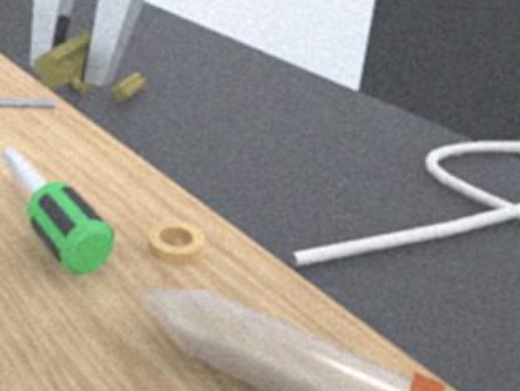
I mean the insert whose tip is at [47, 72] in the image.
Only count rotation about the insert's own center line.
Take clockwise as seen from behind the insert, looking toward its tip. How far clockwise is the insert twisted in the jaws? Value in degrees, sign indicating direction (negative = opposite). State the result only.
-15

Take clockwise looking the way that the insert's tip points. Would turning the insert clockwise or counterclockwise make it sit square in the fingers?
Clockwise

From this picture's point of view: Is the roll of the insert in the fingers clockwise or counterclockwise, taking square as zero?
Clockwise
